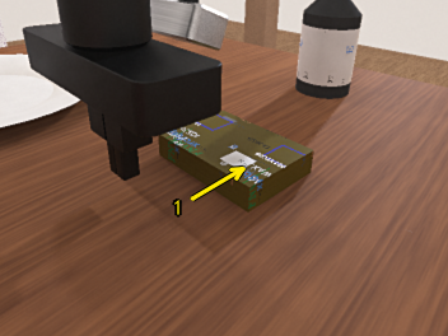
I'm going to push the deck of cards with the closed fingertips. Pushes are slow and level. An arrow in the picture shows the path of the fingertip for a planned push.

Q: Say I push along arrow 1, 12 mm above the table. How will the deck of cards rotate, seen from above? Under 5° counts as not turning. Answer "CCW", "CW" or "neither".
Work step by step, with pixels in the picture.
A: The push goes from (192, 198) to (242, 168).
In the picture, it goes mostly right.
The center of mass is at (233, 152).
The push's line passes below the center of mass.
Pushing right, below the center of mass, turns it counterclockwise.
Answer: CCW
